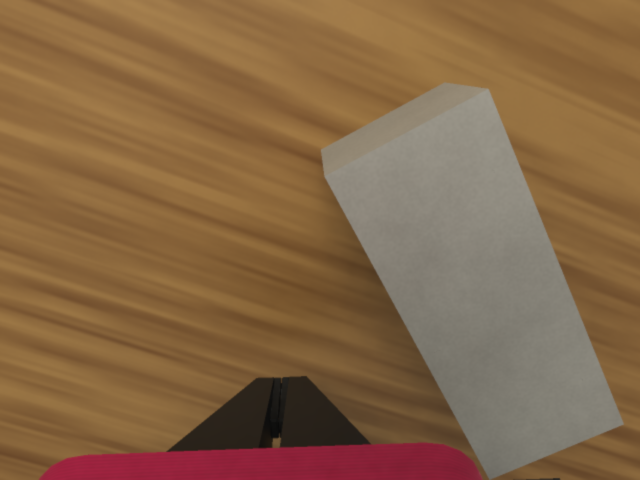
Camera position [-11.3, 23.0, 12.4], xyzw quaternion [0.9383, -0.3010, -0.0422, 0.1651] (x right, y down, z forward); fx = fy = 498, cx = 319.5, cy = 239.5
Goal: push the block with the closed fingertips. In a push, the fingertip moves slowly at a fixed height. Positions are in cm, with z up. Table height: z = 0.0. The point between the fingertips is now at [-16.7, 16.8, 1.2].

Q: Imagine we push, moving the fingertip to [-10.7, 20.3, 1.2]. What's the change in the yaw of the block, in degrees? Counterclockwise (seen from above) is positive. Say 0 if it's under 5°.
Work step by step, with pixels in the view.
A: The push goes from [282, 385] to [404, 149].
In the view, it goes mostly up.
The center of mass is at [467, 282]. Projected to the push's height, it's at [462, 275].
The push's line passes left of the center of mass.
Pushing up, left of the center of mass, turns it clockwise.
Answer: -31

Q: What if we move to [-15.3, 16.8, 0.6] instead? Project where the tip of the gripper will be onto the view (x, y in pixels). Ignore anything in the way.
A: [322, 347]
